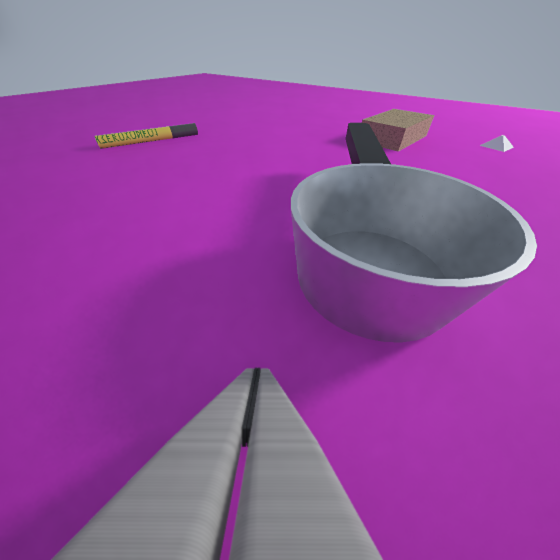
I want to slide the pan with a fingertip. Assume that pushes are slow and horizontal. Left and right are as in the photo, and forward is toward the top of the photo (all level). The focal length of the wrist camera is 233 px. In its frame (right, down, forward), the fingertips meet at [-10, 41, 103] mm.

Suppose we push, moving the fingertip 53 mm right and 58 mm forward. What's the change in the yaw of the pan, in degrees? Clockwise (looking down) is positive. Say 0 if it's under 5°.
0

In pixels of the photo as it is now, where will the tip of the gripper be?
[349, 278]
